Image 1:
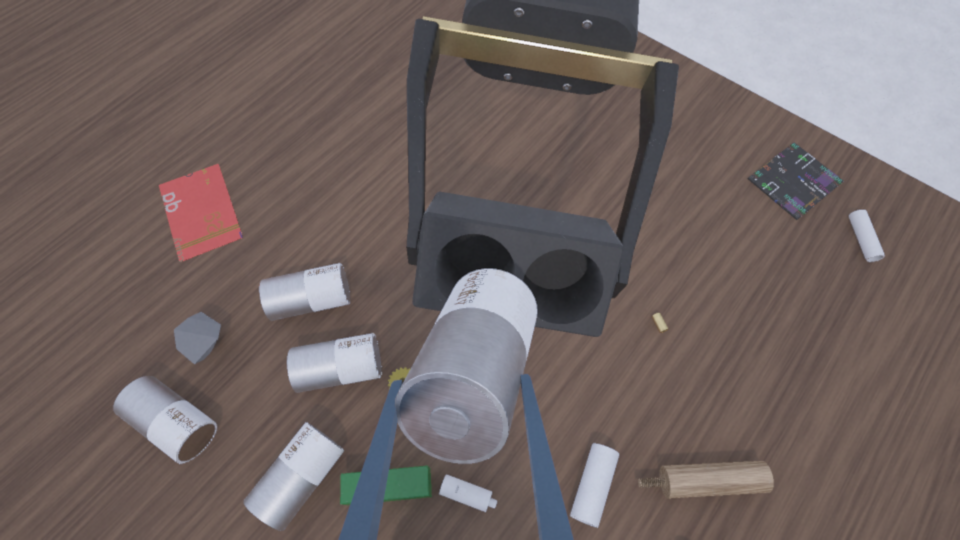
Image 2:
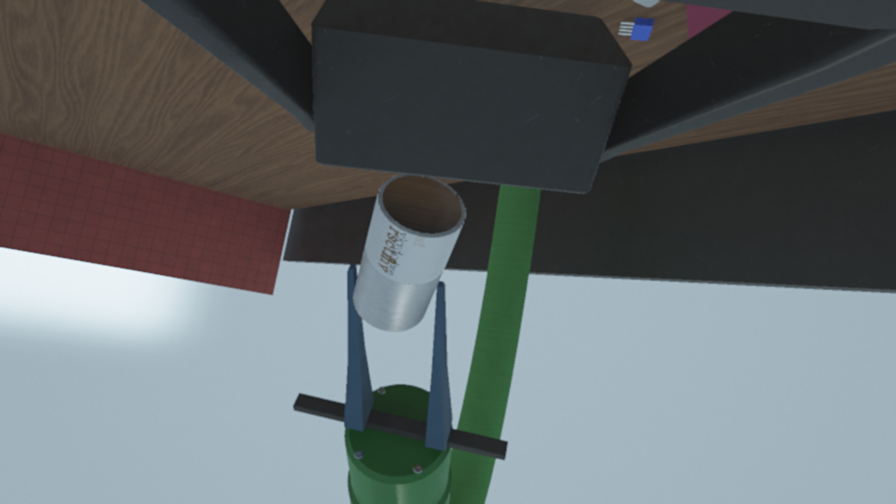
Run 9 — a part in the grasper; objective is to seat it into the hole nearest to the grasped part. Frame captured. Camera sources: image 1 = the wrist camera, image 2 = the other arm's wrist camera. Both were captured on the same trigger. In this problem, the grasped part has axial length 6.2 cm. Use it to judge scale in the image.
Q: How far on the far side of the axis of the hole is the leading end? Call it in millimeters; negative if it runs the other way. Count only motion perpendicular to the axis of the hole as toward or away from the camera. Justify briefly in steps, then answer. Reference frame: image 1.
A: Image 1: leading end at (493, 307), hole at (474, 272)
Image 2: leading end at (422, 203), hole at (402, 139)
Let g be the gap along the axis, d the offset away from image 1's camera, and s the offset to the right in image 1
s ≈ 8.9 mm
In image 1 it looks 11.8 mm out along the axis: 0.36 g + 0.93 d - 0.05 s = 11.8
In image 2 it looks 21.9 mm out along the axis: 0.88 g - 0.47 d + 0.04 s = 21.9
Solving: g = 26.1 mm, d = 3.1 mm
Final answer: +3.1

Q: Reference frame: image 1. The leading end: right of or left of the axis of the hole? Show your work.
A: Leading end at (493, 307), hole at (474, 272)
Gap along the axis ≈ 26.0 mm
Pushed straight in, it lands at (494, 281)
Its miss has a component of 21.2 px right
Scale that way ≈ 2.38 px/mm
Offset = 21.2 / 2.38 = 8.9 mm
Final answer: Right

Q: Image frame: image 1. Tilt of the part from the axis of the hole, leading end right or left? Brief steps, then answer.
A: Leading end at (493, 307)
50 mm back along its center line: (460, 394)
If it were straight, that would be at (488, 379)
The difference has a component of 26.6 px left
At about 3.43 px/mm, that's 26.6 / 3.43 = 7.8 mm
Its rear end leans asin(7.8 / 50) = 9° that way, so its leading end points right
Final answer: Right

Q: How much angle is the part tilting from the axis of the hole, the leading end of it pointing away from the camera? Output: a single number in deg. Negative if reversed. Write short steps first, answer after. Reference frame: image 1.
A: If it were straight, the part would be seen about 25° from end-on
It's seen about 33° from end-on
Its rear end leans 33 - 25 = 8° away from the camera, so its leading end points towards the camera
Final answer: -8
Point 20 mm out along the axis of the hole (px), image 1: (471, 291)
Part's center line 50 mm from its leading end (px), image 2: (395, 285)
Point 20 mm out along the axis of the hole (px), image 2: (398, 190)
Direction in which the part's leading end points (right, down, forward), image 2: [0.27, -0.64, -0.72]
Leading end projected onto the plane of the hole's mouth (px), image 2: (430, 139)

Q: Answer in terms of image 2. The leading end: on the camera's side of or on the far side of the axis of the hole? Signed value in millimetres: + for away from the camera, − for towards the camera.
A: +2.5

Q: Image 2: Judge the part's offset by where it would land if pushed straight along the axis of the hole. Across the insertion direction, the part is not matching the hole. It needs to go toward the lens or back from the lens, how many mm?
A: Toward the lens, 2.5 mm.
